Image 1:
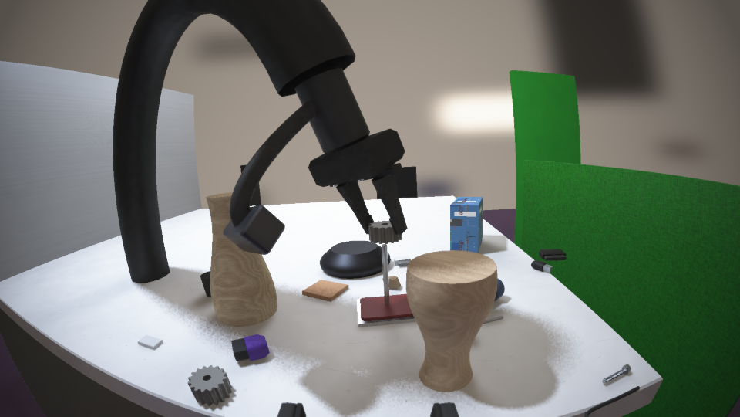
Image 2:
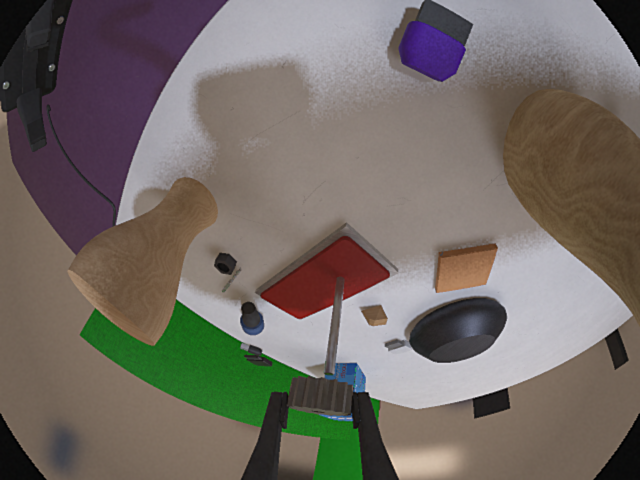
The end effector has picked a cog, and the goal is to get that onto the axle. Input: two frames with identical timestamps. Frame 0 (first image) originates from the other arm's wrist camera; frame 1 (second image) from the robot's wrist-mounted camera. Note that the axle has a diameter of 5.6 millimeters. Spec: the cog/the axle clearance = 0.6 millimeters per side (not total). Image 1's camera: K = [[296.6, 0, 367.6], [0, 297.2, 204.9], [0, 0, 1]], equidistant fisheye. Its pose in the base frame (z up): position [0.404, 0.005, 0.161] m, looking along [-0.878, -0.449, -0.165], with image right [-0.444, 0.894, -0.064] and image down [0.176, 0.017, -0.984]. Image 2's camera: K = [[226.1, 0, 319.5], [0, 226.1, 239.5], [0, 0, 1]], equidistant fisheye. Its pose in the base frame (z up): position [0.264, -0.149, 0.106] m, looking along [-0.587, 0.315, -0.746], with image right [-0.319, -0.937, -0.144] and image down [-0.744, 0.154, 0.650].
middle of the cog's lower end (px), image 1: (385, 239)
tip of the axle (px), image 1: (384, 244)
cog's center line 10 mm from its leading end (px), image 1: (385, 229)
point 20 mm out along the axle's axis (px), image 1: (383, 224)
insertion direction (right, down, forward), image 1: [0.06, 0.98, 0.16]
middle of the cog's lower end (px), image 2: (322, 384)
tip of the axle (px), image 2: (328, 374)
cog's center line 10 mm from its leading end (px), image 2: (319, 402)
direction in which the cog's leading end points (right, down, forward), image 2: [0.14, -0.65, 0.75]
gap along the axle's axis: 6.0 mm
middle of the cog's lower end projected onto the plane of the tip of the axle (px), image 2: (324, 373)
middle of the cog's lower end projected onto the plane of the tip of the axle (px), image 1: (386, 245)
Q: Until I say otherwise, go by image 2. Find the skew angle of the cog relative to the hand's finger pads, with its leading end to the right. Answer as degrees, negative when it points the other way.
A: 8
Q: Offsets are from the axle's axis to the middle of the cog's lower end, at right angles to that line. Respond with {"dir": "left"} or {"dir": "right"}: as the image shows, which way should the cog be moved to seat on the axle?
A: {"dir": "right"}
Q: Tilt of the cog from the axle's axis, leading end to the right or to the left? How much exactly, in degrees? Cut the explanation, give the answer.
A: 0°
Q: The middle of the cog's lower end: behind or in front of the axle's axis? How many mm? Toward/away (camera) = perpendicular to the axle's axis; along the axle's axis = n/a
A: 0.1 mm behind
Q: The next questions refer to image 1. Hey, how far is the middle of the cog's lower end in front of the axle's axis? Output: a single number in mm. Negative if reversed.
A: 1.5
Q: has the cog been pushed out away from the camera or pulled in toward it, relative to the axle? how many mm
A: pulled in toward the camera, 1.5 mm
